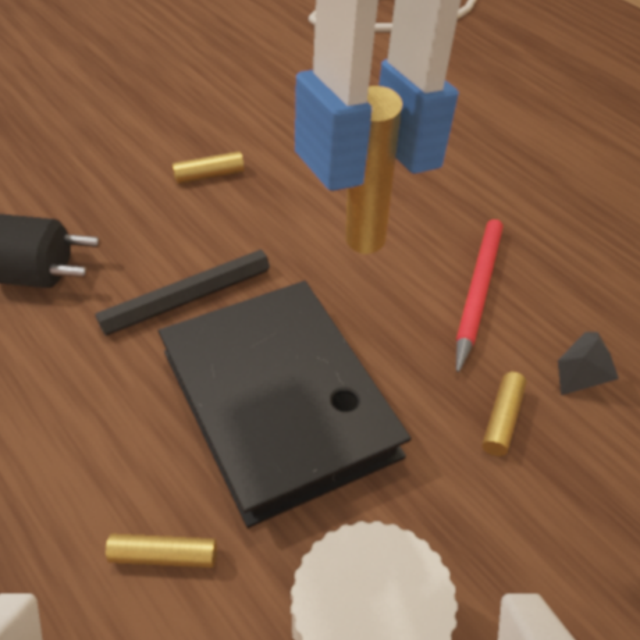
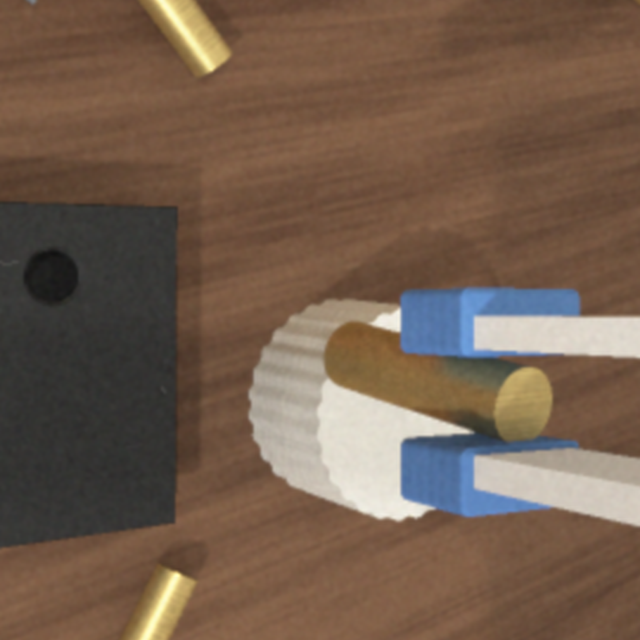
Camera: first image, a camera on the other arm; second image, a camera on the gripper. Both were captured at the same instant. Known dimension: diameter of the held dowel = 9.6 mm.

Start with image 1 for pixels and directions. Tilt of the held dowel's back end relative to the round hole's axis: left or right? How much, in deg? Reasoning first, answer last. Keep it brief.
Tip at [365, 238]
30 mm back along its center line: [374, 126]
If it were straight, that would be at [380, 115]
The difference has a component of 4.7 px left
At about 5.16 px/mm, that's 4.7 / 5.16 = 0.9 mm
Its back end leans asin(0.9 / 30) = 2° that way, so its tip points right
Final answer: left, 2°

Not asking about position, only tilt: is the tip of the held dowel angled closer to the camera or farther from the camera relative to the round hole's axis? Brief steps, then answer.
If it were straight, the held dowel would be seen about 50° from end-on
It's seen about 43° from end-on
Its back end leans 50 - 43 = 7° closer to the camera, so its tip points farther from the camera
Final answer: farther

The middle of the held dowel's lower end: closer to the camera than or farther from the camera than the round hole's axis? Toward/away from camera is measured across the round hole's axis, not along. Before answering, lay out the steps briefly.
Image 1: tip at [365, 238], round hole at [345, 399]
Image 2: tip at [351, 354], round hole at [54, 276]
Let g be the gap along the axis, d the offset away from image 1's camera, and s the offset to the right in image 1
s ≈ 0.6 mm
In image 1 it looks 38.5 mm out along the axis: 0.57 g + 0.82 d = 38.5
In image 2 it looks 40.4 mm out along the axis: 0.32 g - 0.85 d + 0.41 s = 40.4
Solving: g = 87.9 mm, d = -14.1 mm
Final answer: closer
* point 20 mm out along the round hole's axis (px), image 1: [348, 366]
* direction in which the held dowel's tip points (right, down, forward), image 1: [0.01, 0.43, 0.91]
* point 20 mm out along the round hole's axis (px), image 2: [92, 281]
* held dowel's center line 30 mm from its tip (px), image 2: [497, 398]
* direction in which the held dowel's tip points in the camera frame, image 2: [-0.67, -0.15, 0.72]
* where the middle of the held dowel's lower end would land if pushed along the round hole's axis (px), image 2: [115, 312]
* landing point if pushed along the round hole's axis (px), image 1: [342, 431]
